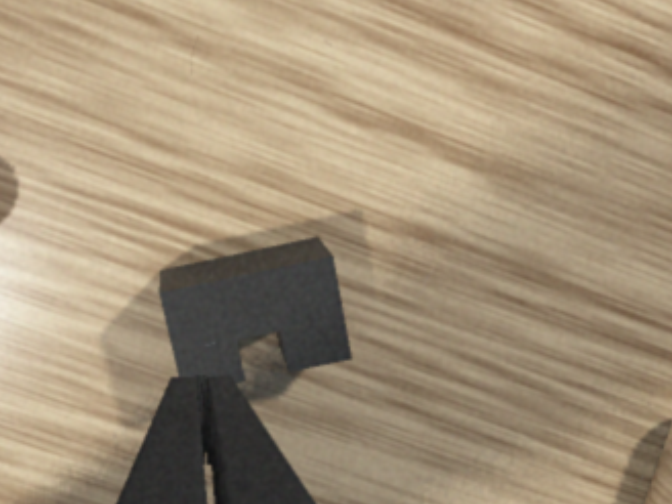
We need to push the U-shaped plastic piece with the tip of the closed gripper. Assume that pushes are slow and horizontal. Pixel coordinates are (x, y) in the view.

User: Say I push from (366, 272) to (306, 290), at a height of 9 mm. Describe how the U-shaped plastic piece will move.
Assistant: It slides along with almost no turn.
